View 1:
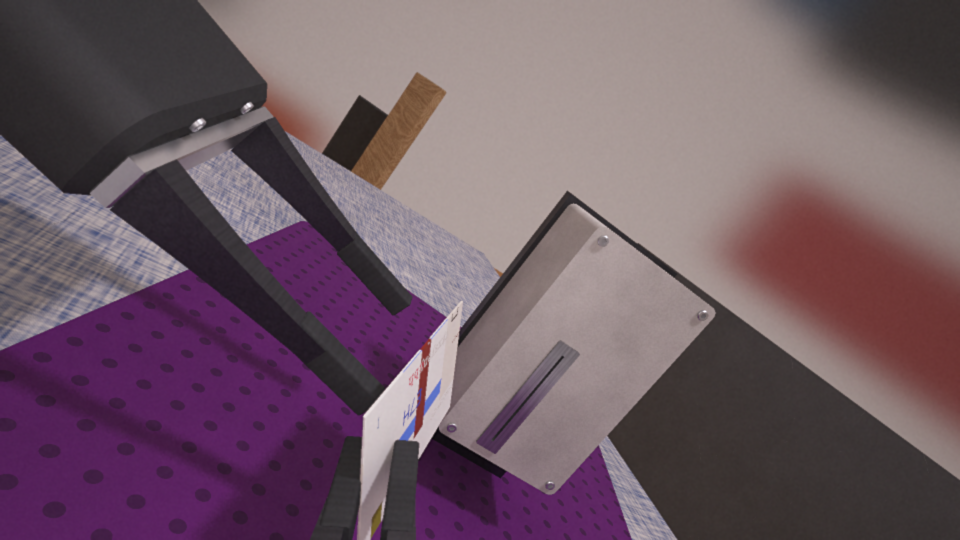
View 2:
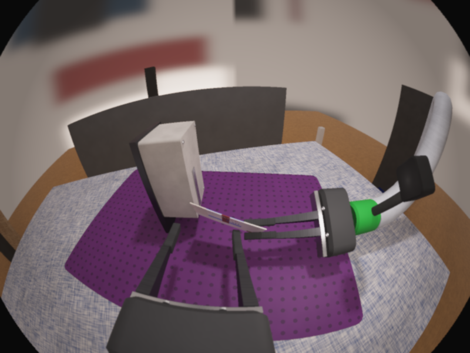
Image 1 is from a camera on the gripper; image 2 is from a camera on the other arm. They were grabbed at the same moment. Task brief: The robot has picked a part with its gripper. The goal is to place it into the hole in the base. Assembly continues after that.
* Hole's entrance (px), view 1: (526, 399)
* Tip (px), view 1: (455, 356)
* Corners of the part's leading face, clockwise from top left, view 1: (460, 303), (462, 304), (450, 404), (448, 403)
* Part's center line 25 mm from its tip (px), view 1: (435, 385)
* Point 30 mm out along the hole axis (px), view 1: (537, 438)
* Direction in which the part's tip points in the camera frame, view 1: [0.28, -0.32, 0.90]
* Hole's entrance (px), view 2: (197, 188)
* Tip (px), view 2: (194, 208)
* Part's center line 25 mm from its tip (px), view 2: (213, 216)
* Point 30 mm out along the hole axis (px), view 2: (218, 187)
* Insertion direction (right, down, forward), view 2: [-1.00, 0.02, 0.00]
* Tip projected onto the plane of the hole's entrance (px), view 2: (191, 208)
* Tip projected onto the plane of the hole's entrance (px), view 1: (455, 352)
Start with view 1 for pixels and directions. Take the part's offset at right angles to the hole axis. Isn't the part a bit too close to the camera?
Yes
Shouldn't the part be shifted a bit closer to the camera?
No
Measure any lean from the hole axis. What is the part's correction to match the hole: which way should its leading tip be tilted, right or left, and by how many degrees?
Left, 20 degrees
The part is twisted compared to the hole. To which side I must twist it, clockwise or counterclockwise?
Clockwise
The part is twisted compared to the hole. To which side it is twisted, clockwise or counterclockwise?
Counterclockwise
